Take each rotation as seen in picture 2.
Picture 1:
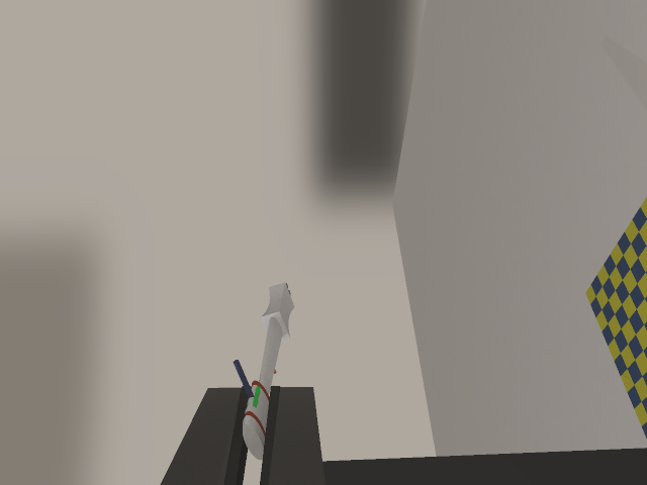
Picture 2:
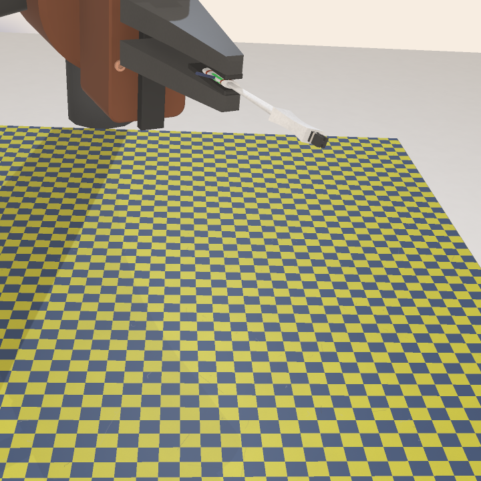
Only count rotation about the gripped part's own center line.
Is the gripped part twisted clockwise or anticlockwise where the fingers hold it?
clockwise

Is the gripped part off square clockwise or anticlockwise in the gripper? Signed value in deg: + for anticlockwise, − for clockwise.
-18
